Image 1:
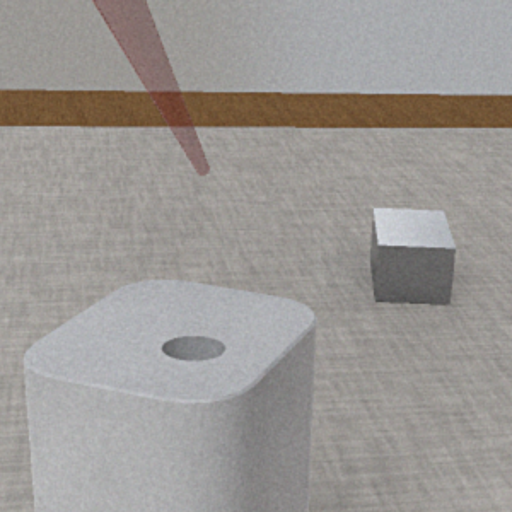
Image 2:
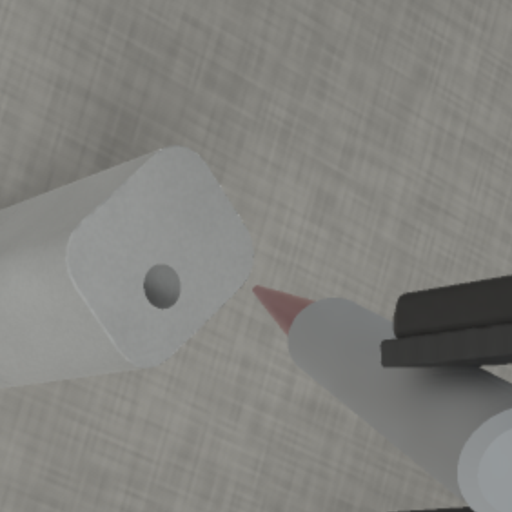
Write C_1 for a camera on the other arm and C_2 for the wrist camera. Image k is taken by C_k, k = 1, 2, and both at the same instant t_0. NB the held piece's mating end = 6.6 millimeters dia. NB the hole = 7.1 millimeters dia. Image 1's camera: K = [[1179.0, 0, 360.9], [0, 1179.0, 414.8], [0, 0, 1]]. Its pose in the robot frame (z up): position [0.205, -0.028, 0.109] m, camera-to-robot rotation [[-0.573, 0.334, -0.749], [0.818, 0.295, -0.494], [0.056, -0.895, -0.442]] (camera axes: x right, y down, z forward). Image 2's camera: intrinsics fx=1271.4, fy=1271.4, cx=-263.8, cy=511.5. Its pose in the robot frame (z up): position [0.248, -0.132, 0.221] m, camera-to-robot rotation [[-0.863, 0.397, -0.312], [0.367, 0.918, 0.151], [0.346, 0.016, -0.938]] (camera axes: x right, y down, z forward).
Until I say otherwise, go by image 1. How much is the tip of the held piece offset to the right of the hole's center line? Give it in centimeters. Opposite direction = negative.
0.1
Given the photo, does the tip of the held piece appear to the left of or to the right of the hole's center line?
right
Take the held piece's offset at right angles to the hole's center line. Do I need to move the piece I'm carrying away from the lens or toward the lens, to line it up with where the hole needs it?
I need to move it away from the lens.
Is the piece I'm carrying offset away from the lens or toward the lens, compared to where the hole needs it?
It's offset toward the lens.
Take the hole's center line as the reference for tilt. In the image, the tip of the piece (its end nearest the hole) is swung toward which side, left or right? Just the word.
right
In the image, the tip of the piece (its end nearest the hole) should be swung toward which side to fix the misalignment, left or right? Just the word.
left
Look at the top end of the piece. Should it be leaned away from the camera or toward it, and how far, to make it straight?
Away from the camera, 29.4 degrees
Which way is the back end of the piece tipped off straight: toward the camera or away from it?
The back end is tipped toward the camera.
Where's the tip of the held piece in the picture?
(203, 170)
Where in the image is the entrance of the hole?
(193, 348)
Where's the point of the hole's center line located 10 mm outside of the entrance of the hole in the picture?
(193, 261)
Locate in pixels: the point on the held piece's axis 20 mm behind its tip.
(124, 9)
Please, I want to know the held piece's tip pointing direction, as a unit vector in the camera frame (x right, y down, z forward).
[0.23, 0.53, 0.82]
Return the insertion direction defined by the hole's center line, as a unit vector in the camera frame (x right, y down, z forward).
[-0.06, 0.90, 0.44]
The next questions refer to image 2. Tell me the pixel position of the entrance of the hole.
(162, 286)
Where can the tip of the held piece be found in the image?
(257, 289)
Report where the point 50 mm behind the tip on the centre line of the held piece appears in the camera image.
(352, 352)
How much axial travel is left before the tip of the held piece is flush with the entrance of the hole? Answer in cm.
2.1 cm
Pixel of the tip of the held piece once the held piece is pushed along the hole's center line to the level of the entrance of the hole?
(159, 309)
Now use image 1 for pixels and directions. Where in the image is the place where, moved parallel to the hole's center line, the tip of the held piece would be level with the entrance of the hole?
(204, 360)
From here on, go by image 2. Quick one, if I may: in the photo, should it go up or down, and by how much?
Up, 3 mm
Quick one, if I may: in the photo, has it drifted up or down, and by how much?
Down, 3 mm
